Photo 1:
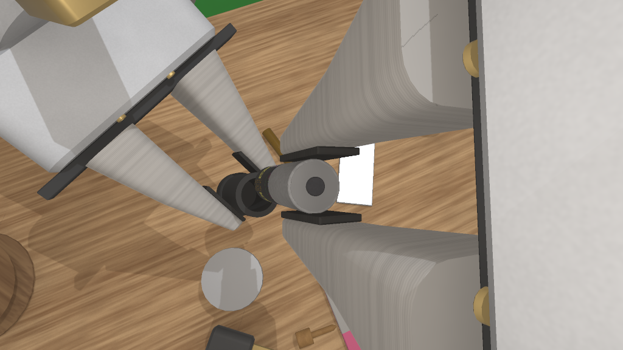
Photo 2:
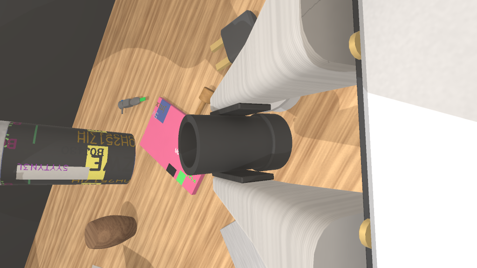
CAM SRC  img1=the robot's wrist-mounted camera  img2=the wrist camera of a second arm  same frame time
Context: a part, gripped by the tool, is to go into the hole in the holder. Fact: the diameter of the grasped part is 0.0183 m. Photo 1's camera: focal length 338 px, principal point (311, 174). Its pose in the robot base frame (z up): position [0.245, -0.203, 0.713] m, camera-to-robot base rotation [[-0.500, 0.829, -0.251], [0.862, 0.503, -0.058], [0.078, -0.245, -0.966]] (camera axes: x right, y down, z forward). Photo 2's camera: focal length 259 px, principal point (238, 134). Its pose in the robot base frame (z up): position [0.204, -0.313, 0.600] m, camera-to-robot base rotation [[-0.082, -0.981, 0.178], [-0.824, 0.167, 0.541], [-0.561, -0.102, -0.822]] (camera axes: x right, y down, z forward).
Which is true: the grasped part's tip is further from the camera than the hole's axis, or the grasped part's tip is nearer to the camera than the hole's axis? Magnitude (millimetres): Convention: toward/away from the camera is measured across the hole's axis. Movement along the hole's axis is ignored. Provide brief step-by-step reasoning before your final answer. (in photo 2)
Photo 2: tip at (129, 158), hole at (187, 144)
Photo 1: tip at (272, 183), hole at (258, 194)
Let g be the gap along the axis, d the offset away from photo 2's camera, and s the offset downward in photo 2
s ≈ 4.3 mm
In photo 2 it looks 21.2 mm out along the axis: 0.94 g + 0.35 d - 0.01 s = 21.2
In photo 1 it looks 7.0 mm out along the axis: 0.31 g + 0.75 d + 0.58 s = 7.0
Solving: g = 24.1 mm, d = -3.9 mm
Final answer: 3.9 mm nearer
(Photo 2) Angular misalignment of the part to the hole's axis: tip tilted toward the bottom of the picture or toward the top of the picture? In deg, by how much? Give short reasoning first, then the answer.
Tip at (129, 158)
30 mm back along its center line: (22, 153)
If it were straight, that would be at (23, 165)
The difference has a component of 11.4 px toward the top of the picture
At about 3.34 px/mm, that's 11.4 / 3.34 = 3.4 mm
Its back end leans asin(3.4 / 30) = 7° that way, so its tip points toward the bottom of the picture
Final answer: 7° down
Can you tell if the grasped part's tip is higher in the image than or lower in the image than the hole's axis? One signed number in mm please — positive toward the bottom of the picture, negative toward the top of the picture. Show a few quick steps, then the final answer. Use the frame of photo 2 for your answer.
Tip at (129, 158), hole at (187, 144)
Gap along the axis ≈ 24.1 mm
Pushed straight in, it lands at (191, 154)
Its miss has a component of 10.2 px toward the bottom of the picture
Scale that way ≈ 2.38 px/mm
Offset = 10.2 / 2.38 = 4.3 mm
Final answer: 4.3
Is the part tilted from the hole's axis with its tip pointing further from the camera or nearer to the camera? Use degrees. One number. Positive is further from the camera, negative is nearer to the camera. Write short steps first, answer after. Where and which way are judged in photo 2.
If it were straight, the part would be seen about 81° from end-on
It's seen about 76° from end-on
Its back end leans 81 - 76 = 5° nearer to the camera, so its tip points further from the camera
Final answer: 5
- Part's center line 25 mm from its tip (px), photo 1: (284, 184)
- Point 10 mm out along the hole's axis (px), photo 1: (263, 194)
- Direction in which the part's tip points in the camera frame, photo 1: [-0.32, 0.01, 0.95]
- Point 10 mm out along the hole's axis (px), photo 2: (164, 145)
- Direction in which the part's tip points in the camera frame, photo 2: [0.80, 0.11, 0.59]
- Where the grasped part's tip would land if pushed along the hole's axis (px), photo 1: (257, 184)
